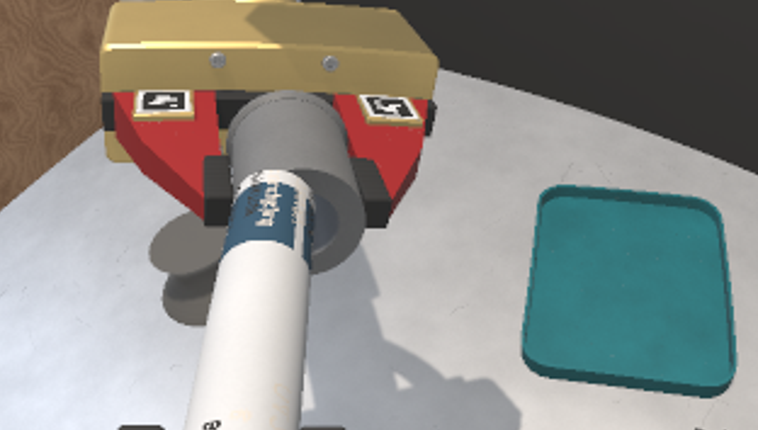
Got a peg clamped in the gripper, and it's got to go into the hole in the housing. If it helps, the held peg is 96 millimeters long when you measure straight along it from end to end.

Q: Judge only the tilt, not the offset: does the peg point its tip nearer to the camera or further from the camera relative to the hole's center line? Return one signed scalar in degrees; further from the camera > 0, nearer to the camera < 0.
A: 1
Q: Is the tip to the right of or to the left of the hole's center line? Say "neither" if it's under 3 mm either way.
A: Left
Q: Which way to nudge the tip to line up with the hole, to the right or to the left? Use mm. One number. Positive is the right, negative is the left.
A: 5.0
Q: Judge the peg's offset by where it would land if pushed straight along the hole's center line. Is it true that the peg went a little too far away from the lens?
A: No
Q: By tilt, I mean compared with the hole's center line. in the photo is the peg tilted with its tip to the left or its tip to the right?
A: right
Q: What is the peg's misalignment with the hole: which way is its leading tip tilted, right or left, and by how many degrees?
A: Right, 8 degrees
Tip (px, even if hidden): (275, 201)
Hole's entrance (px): (300, 225)
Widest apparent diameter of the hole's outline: 79 px
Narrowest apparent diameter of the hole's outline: 64 px
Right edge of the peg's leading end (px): (309, 199)
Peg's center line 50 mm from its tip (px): (253, 355)
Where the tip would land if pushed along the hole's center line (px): (274, 198)
